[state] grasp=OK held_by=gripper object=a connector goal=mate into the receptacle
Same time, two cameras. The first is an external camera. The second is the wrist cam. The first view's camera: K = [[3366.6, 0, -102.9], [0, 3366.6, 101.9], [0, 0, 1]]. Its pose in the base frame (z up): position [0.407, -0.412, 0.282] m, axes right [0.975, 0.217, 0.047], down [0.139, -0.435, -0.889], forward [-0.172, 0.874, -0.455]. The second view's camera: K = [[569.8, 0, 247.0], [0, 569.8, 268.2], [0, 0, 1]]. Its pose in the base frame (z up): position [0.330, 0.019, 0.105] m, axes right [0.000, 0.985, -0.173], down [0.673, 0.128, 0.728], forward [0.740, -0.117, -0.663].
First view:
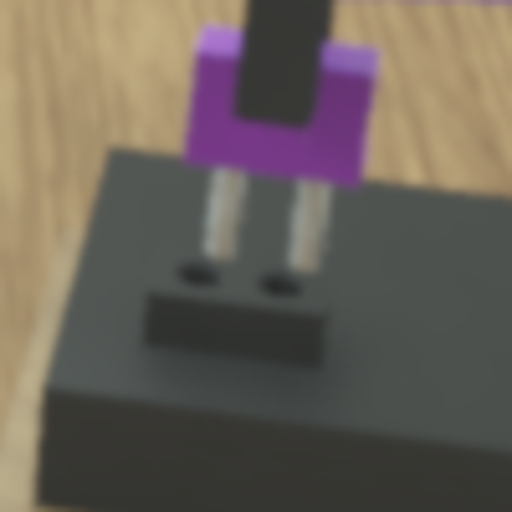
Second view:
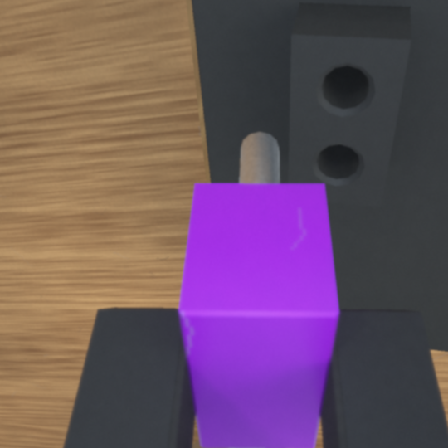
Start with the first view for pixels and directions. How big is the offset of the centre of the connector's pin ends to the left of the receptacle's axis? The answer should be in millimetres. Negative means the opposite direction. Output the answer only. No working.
-2.8

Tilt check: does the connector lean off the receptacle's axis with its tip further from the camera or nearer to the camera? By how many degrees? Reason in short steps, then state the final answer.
If it were straight, the connector would be seen about 61° from end-on
It's seen about 70° from end-on
Its tail end leans 70 - 61 = 9° further from the camera, so its tip points nearer to the camera
Answer: Nearer, 9°

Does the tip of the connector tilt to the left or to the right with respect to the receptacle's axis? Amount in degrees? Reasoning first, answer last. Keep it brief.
Tip at (263, 258)
10 mm back along its center line: (271, 193)
If it were straight, that would be at (269, 197)
The difference has a component of 0.8 px to the right
At about 7.09 px/mm, that's 0.8 / 7.09 = 0.1 mm
Its tail end leans asin(0.1 / 10) = 1° that way, so its tip points to the left
Answer: Left, 1°

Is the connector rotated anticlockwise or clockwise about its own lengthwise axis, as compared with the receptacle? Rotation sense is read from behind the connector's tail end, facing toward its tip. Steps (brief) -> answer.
Across its tip, its midline runs from (205, 250) to (320, 267)
Matched to the receptacle, that would run from (205, 250) to (320, 266)
So it's rolled about 2° clockwise
Answer: Clockwise

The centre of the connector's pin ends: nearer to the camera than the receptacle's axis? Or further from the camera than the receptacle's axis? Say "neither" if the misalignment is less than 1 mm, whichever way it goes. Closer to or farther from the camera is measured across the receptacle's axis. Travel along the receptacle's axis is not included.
Nearer

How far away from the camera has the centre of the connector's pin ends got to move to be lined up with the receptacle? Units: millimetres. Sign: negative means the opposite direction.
10.1
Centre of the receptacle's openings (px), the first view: (241, 279)
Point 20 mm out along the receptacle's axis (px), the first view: (254, 159)
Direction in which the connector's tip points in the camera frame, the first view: [-0.08, 0.95, 0.31]
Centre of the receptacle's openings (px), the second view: (341, 130)
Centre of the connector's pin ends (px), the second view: (259, 185)
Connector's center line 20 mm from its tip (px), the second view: (258, 301)
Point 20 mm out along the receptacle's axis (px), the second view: (330, 228)
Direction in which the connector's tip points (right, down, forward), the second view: [0.02, -0.74, 0.67]
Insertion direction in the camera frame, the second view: [0.17, -0.73, 0.66]
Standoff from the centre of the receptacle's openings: 9.5 mm
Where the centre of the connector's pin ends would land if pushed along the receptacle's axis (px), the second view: (270, 143)
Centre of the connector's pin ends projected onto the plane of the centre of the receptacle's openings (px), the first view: (256, 315)

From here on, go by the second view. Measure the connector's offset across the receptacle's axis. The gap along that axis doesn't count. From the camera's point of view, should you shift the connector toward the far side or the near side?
The near side

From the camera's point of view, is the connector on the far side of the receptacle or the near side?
The far side
